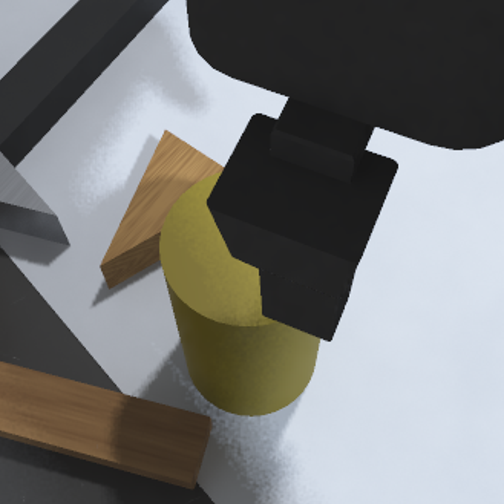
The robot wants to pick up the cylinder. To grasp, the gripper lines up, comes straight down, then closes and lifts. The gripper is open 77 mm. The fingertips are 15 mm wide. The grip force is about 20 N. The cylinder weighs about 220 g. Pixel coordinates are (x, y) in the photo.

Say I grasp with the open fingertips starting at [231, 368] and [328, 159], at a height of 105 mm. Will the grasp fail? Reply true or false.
true
